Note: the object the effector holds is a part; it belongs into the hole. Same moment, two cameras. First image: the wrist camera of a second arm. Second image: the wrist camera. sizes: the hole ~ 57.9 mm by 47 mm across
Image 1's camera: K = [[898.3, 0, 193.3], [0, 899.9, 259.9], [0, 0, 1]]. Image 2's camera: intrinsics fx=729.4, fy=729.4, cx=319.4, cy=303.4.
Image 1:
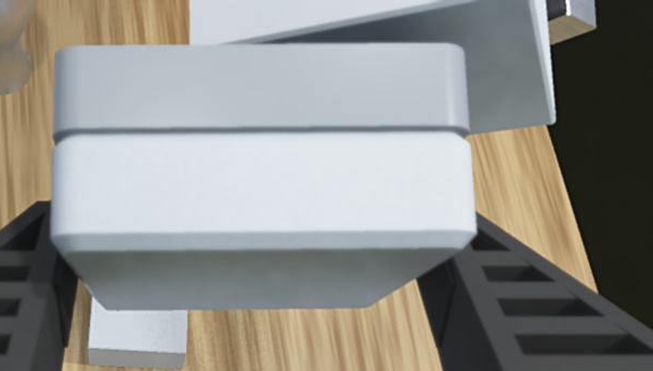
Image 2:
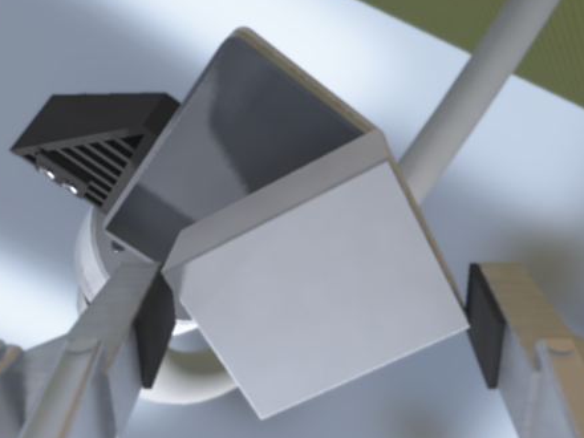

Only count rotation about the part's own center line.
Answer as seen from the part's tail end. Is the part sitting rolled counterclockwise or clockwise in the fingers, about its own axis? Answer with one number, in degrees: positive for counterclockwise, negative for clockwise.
27.9
